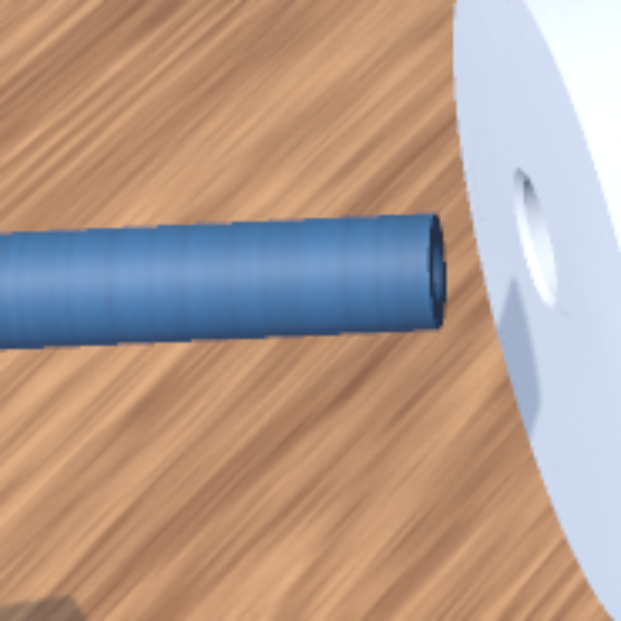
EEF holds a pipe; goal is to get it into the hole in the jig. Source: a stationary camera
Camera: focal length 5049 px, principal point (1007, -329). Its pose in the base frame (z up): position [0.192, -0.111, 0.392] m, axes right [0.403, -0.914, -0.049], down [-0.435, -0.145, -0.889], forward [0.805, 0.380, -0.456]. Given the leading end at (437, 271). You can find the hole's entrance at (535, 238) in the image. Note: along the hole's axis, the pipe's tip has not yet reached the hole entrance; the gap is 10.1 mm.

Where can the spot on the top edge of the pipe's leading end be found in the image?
(435, 213)

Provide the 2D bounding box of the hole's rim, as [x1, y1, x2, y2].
[515, 176, 554, 299]

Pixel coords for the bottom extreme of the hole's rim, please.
(550, 299)

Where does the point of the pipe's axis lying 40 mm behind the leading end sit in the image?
(32, 290)

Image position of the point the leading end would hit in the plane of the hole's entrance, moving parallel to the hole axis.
(535, 246)

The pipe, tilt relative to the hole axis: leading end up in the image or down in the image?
down

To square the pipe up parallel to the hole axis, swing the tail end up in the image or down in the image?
down

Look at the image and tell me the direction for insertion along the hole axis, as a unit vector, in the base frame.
[0.71, -0.70, 0.00]

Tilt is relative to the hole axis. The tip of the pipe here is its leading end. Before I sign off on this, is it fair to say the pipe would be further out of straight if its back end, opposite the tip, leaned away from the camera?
Yes

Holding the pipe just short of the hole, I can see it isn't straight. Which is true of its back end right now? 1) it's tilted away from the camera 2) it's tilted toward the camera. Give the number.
1

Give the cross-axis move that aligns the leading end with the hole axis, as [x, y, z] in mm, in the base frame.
[0.0, -0.1, 1.0]

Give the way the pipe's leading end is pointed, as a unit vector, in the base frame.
[0.40, -0.92, 0.01]

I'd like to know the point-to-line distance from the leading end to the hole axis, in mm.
1.0 mm
